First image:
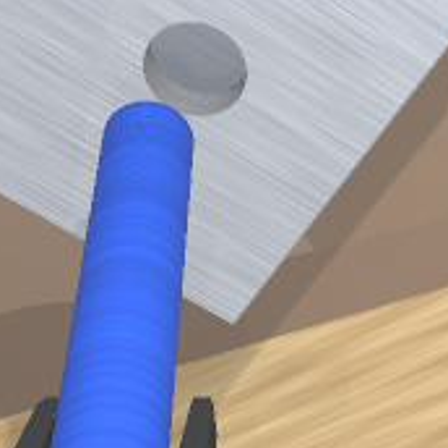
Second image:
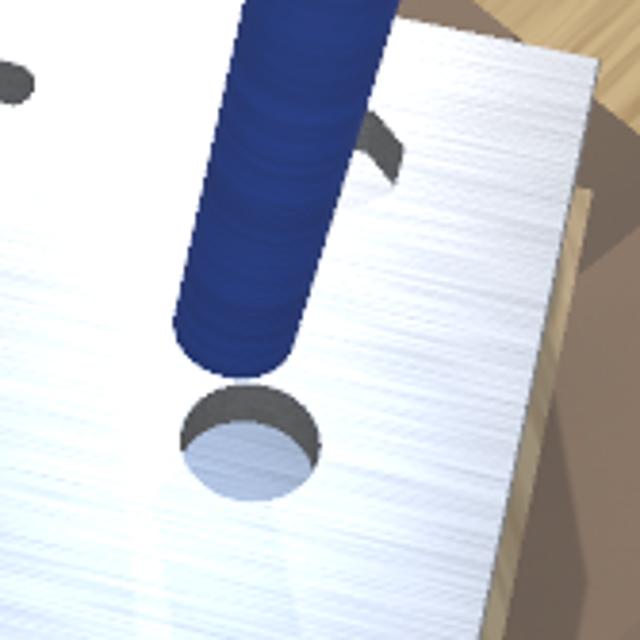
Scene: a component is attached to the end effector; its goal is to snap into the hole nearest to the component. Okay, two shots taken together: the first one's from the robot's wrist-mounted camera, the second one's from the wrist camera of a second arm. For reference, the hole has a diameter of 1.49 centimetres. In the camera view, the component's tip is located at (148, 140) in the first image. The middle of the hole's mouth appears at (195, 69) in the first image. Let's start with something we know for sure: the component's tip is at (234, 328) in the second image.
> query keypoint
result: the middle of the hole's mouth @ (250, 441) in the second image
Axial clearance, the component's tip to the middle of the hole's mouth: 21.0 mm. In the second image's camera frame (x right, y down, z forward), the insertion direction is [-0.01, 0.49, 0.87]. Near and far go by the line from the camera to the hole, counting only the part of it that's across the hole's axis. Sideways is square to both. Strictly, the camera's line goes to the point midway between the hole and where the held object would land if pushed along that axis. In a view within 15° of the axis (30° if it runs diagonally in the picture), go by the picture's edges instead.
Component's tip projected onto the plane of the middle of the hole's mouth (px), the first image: (172, 69)

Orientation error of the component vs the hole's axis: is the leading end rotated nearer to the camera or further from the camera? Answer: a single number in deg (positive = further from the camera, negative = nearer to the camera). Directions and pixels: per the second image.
-1
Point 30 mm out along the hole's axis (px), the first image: (163, 174)

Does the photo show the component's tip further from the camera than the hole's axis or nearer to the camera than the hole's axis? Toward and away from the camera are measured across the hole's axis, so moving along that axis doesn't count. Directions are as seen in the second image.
Nearer
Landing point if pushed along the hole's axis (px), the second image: (221, 450)
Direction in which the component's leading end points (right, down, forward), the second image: [-0.11, 0.49, 0.86]
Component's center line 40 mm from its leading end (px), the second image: (315, 19)
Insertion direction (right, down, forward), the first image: [0.00, -0.57, 0.82]
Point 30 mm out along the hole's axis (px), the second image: (273, 259)
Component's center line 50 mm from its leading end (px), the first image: (120, 371)

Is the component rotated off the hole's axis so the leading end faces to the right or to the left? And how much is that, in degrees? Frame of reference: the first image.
Left, 6°

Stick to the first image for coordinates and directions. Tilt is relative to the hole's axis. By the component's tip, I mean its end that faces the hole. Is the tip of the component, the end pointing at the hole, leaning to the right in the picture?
No
